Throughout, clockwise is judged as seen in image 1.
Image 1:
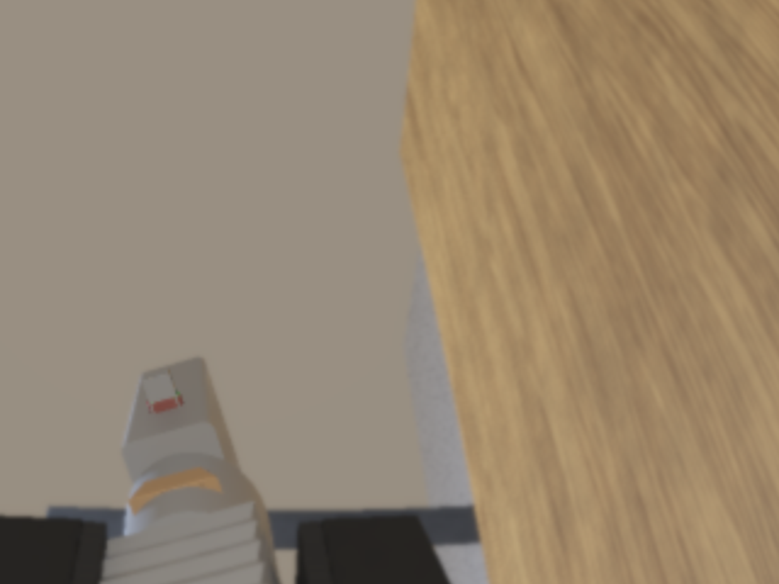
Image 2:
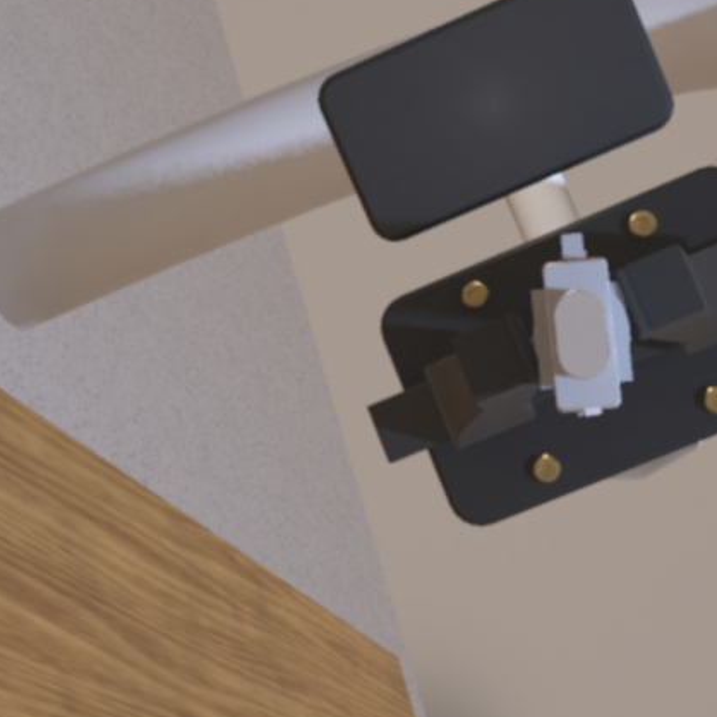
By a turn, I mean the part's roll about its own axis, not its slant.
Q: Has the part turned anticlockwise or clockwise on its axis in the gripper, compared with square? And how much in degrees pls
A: Anticlockwise, 17°
